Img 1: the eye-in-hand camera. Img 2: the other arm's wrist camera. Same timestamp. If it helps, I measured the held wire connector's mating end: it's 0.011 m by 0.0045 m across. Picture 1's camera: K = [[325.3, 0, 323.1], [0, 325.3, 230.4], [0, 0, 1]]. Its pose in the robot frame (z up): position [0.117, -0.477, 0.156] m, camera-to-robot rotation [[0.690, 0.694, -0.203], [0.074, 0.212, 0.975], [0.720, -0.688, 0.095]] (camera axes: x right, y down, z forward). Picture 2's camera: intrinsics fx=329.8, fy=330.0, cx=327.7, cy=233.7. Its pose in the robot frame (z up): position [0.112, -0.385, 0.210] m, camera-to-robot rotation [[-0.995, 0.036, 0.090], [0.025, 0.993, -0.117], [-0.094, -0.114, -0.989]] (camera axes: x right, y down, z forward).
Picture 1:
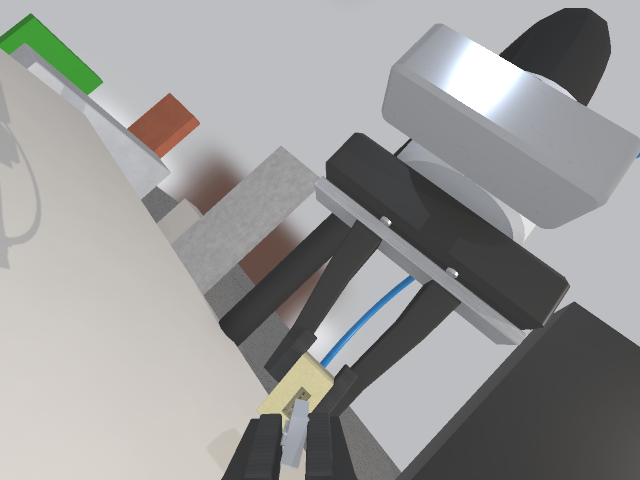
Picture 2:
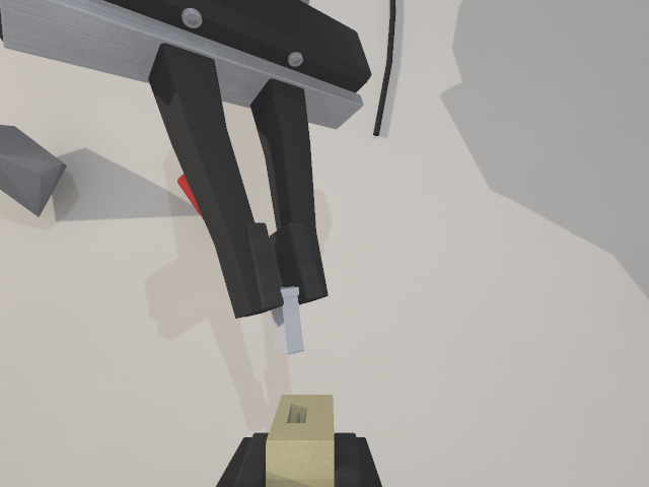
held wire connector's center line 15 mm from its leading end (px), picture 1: (295, 440)

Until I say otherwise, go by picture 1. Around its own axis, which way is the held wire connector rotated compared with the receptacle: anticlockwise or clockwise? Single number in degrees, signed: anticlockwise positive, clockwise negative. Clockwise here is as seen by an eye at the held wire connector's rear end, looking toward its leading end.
27

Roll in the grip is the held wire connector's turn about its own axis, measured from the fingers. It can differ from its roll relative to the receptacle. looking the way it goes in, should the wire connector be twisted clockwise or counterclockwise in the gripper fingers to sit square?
counterclockwise

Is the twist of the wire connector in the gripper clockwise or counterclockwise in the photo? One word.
clockwise
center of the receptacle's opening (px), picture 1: (296, 403)
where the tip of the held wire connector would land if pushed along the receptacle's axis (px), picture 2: (288, 415)

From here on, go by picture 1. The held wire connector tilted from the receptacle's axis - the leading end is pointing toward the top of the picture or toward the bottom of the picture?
up

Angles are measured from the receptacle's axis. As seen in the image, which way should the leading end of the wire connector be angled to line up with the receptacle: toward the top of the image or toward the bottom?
bottom

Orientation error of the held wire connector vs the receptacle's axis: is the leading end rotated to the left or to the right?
left

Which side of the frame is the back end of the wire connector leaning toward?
Right
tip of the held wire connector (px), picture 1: (298, 417)
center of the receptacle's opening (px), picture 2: (297, 412)
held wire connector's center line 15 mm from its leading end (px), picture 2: (282, 293)
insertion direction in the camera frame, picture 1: [0.06, 0.27, 0.96]
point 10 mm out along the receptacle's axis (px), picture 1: (292, 410)
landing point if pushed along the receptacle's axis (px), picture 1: (304, 404)
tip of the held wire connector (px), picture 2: (288, 349)
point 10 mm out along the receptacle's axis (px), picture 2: (298, 374)
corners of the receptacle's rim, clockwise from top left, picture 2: (291, 403), (308, 403), (305, 423), (286, 423)
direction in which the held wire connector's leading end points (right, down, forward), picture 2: [0.13, 0.99, -0.09]

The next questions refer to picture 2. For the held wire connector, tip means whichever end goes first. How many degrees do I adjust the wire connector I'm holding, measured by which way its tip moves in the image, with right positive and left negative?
-7°

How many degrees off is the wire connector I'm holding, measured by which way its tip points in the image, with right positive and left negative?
7°
